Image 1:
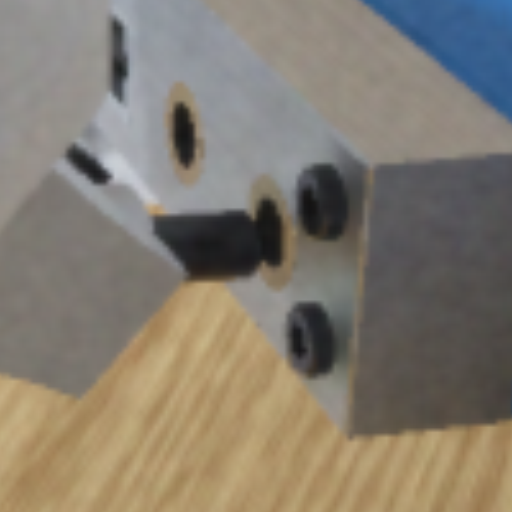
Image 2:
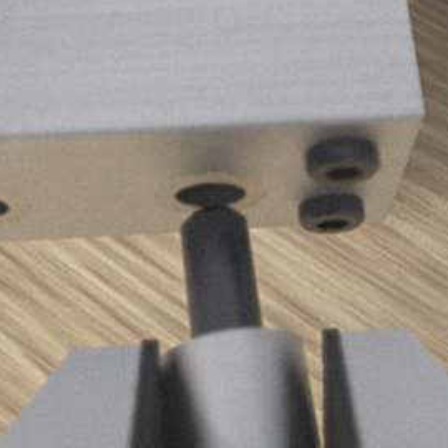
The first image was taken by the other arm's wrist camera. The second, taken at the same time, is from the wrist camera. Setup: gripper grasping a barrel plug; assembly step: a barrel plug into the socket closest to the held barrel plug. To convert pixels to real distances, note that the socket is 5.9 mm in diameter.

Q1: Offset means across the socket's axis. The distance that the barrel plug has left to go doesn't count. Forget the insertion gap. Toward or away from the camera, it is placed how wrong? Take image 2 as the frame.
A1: Too far away from the camera
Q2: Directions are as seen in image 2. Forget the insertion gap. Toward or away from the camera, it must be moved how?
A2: Toward the camera
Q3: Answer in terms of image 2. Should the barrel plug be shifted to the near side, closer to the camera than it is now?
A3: Yes
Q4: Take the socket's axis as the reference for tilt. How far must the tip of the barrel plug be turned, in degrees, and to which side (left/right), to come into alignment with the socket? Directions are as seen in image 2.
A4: 5.4 degrees, right
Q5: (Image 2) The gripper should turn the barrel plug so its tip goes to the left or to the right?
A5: So the tip goes to the right.
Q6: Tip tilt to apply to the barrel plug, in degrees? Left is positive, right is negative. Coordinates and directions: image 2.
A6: -5.4°
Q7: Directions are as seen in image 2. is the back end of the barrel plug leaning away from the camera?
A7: no
